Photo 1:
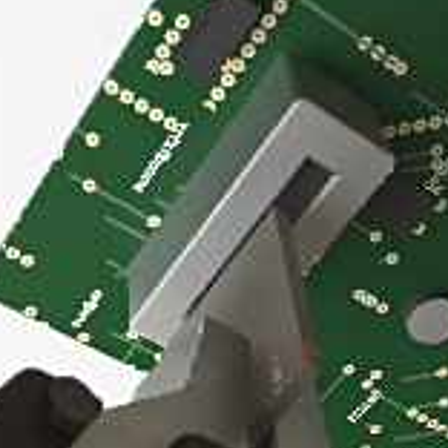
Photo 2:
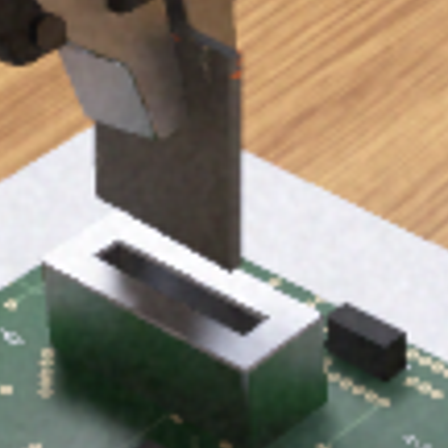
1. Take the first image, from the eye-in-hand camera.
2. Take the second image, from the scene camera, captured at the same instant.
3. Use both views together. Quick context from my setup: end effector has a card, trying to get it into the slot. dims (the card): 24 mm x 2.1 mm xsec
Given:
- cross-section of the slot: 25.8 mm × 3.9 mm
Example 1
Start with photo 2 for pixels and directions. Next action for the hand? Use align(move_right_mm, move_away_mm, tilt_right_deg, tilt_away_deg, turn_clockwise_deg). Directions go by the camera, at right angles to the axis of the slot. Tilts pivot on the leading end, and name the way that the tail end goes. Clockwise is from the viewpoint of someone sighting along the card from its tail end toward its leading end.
align(0.9, -5.1, -4, -1, 0)

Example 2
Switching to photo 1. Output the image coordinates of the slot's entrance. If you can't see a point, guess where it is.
(257, 250)

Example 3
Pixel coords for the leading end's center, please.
(220, 287)

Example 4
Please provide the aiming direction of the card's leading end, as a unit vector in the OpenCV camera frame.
[-0.07, -0.63, 0.77]

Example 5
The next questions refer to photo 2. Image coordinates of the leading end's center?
(167, 233)

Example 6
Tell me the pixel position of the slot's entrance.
(179, 286)

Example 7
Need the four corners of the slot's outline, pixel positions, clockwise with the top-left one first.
(96, 255), (118, 241), (264, 317), (243, 332)

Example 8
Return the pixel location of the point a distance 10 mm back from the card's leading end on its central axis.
(166, 167)

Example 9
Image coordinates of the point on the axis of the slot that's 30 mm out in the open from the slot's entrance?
(160, 88)

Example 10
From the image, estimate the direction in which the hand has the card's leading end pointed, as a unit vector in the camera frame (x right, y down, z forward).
[-0.07, 0.80, 0.59]

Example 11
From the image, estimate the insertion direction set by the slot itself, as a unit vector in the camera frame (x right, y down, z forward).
[-0.01, 0.79, 0.61]

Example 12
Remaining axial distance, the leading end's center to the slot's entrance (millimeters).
5 mm

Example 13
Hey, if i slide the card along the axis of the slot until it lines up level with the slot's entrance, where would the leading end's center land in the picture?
(170, 262)

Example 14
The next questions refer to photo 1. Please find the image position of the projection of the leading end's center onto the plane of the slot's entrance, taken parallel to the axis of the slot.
(217, 266)

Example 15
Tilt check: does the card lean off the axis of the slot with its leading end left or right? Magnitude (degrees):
1 degree right

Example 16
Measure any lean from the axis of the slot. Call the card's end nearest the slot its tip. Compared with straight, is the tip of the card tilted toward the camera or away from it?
The tip is tilted 4° away from the camera.

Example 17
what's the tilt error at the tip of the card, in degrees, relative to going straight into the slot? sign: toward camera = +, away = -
-4°
